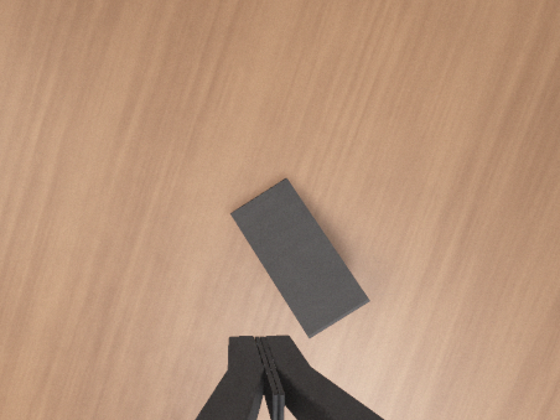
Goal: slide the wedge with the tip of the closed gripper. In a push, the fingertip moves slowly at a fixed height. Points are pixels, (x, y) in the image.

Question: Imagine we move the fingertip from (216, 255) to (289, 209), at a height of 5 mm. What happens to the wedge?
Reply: It slides, and turns clockwise by about 45° (seen from above).
